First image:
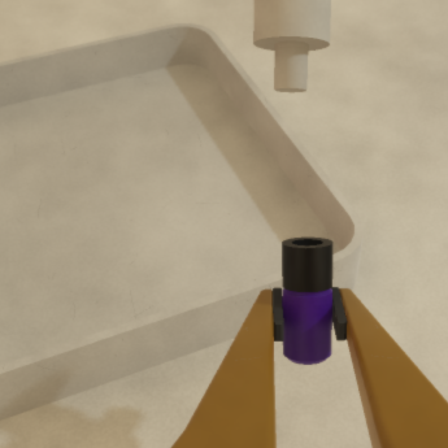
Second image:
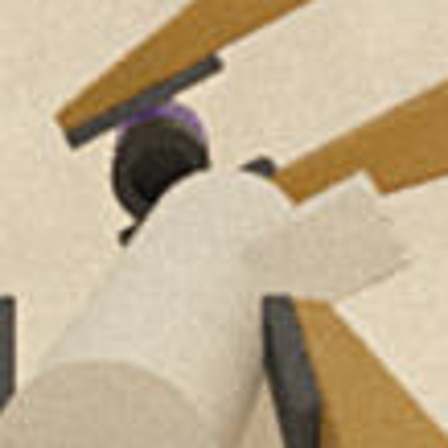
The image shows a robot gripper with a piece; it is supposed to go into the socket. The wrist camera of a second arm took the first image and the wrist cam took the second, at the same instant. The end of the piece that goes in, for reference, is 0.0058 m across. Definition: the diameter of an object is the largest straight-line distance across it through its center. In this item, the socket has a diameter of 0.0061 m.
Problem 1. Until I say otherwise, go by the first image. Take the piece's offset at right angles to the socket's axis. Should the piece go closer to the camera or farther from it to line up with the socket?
Farther
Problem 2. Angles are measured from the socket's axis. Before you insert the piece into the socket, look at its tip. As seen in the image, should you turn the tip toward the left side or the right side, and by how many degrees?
The right side, 2 degrees
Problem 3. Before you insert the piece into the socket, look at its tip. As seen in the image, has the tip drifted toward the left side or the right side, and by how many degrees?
The left side, 2 degrees
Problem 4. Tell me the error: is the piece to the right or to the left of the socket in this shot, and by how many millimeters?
To the left, 3 millimeters
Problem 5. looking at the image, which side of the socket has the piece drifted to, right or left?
left
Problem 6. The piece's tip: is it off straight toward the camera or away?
Toward, by 8°.
